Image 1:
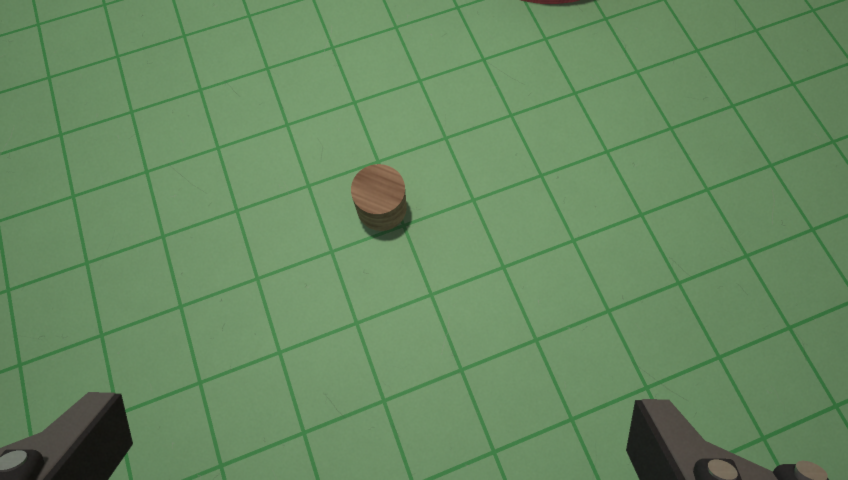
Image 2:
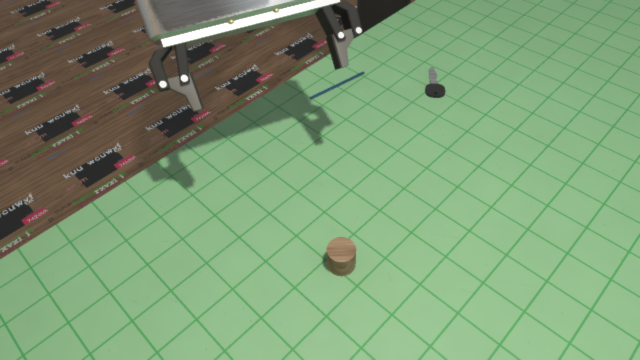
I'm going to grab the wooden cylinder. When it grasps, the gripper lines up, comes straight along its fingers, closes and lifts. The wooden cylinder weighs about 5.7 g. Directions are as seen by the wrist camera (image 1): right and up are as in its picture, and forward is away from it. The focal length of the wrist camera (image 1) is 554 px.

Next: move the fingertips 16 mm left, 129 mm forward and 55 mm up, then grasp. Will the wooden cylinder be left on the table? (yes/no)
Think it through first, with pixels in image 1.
Open fingertips: (245, 204) and (486, 206)
Their height above the table: 12 mm
Way in: clear.
The fingers overlap it by 12 mm from their tips.
Width at the pads: 22 mm
Once gripped, the pads press on it head-on.
Weight: about 5.7 g
Center of mass: (379, 198)
The pads can hold that.
Answer: no

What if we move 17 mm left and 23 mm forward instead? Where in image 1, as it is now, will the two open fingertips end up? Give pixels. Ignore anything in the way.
(109, 389) and (529, 394)

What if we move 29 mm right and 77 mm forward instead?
(324, 348) and (630, 352)

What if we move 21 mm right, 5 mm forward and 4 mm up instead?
(234, 394) and (716, 400)

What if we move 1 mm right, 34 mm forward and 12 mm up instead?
(198, 334) and (588, 339)

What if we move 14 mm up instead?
(128, 353) and (629, 359)

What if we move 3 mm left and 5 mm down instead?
(115, 441) and (617, 448)

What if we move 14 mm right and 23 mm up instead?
(194, 310) and (696, 316)
